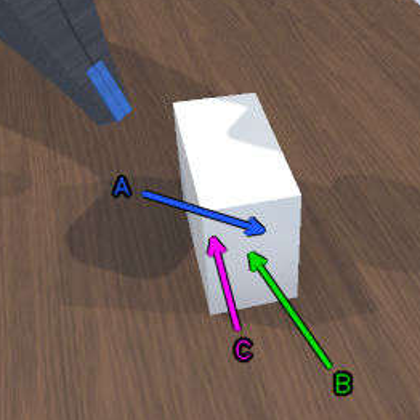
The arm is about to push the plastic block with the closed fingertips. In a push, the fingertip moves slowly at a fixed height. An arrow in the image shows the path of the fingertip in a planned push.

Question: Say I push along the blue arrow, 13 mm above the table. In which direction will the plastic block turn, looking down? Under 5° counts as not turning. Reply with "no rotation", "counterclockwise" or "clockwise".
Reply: clockwise
